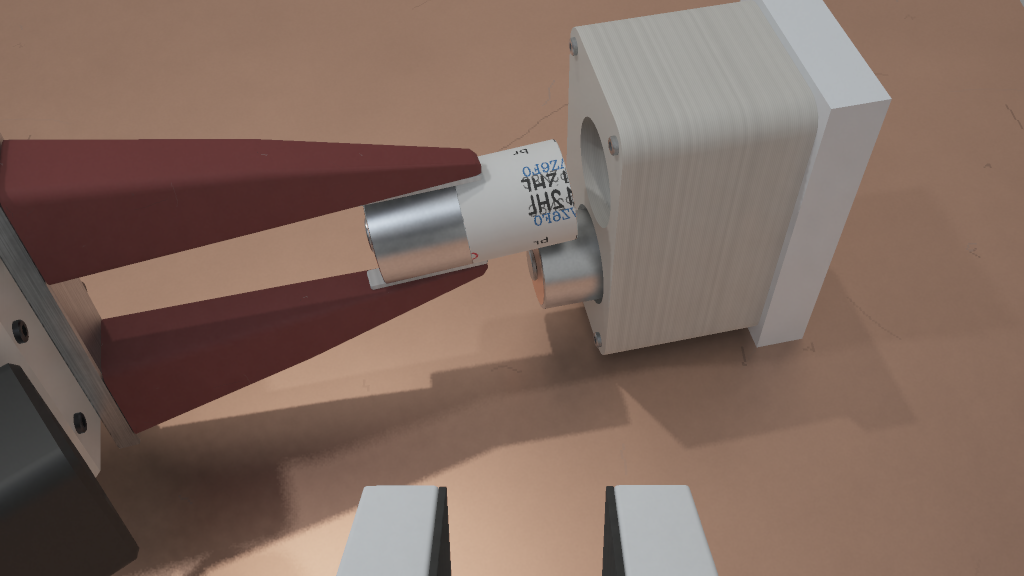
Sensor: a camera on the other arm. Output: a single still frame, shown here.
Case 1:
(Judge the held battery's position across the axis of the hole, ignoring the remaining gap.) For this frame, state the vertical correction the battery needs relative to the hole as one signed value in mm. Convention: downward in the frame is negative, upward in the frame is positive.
+2.9 mm
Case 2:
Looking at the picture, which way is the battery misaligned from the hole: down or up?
Down
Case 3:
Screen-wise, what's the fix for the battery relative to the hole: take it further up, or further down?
Take it further up on the screen.
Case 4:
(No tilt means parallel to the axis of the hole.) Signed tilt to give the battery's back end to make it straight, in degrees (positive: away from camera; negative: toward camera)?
-3.8°
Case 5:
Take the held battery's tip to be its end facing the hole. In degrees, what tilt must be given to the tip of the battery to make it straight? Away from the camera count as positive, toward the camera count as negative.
+3.8°
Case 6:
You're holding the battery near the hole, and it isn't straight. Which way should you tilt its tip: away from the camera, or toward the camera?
away
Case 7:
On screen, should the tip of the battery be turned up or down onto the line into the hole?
down
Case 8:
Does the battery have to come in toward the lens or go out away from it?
out
